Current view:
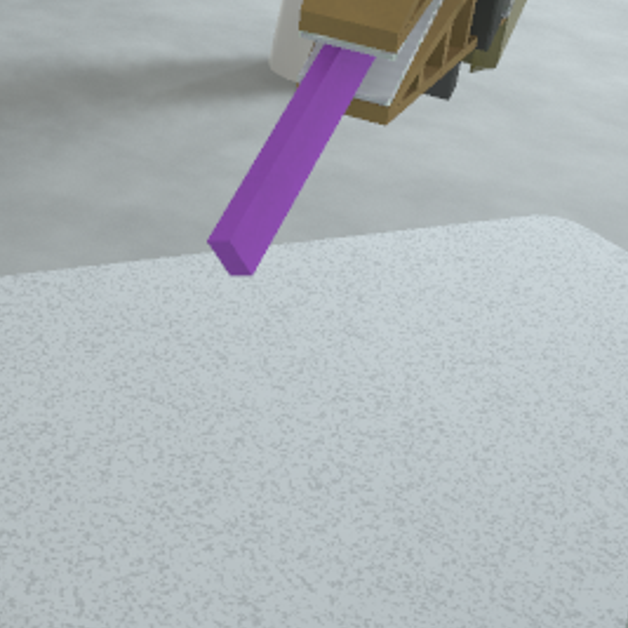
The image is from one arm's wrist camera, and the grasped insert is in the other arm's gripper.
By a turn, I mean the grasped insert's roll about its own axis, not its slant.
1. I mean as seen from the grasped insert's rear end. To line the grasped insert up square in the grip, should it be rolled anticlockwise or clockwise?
Anticlockwise
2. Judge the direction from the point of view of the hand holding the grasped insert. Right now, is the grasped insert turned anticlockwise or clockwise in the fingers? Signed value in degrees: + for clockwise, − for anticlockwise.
29
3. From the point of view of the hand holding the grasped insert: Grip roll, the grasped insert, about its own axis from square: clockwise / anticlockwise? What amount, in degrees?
Clockwise, 29°
